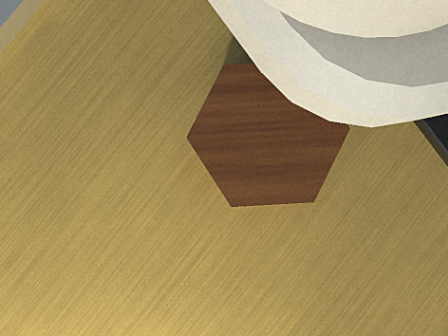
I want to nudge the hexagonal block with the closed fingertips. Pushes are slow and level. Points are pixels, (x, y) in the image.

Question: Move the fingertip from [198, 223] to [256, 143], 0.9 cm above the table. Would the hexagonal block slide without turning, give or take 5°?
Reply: Yes
